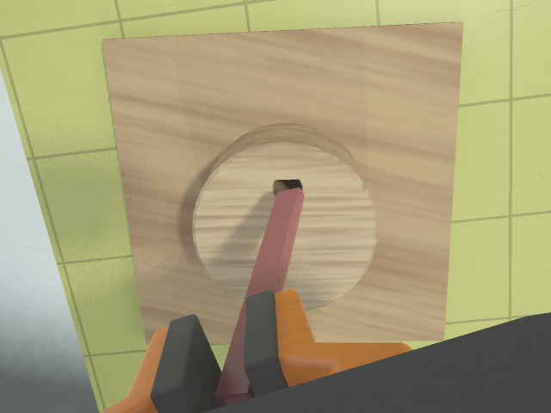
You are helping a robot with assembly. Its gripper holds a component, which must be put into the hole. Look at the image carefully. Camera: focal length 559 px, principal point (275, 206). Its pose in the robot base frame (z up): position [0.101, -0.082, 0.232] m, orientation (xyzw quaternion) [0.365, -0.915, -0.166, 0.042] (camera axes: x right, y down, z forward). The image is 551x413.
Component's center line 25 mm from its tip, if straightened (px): (289, 223)
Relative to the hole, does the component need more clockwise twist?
Yes.
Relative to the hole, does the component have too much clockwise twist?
No.
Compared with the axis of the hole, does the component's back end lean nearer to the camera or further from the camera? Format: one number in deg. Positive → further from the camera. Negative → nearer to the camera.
15
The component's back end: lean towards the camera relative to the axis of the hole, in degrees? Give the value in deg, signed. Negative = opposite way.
-15
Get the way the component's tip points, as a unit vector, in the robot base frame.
[0.08, -0.26, -0.96]
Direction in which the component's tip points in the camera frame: [0.17, -0.55, 0.82]
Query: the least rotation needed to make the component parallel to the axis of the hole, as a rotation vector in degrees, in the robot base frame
[15, 4, 0]
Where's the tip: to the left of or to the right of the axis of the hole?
Right
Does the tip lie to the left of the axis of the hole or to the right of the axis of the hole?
Right
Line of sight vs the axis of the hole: 18 degrees
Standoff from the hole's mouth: 14.6 mm
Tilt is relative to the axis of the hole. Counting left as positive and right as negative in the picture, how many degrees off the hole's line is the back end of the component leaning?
6°
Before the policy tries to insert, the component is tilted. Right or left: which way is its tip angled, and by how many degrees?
Right, 6 degrees
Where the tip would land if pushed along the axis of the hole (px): (291, 182)
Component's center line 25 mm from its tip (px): (278, 241)
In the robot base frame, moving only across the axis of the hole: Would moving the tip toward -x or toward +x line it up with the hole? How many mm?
0.5 mm -x
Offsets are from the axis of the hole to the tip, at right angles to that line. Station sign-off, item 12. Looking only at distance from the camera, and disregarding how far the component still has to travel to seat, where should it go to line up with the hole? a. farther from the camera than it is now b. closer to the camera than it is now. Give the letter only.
a
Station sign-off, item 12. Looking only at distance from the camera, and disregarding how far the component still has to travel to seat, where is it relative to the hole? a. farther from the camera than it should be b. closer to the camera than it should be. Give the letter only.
b
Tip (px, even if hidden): (290, 195)
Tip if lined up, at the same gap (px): (286, 202)
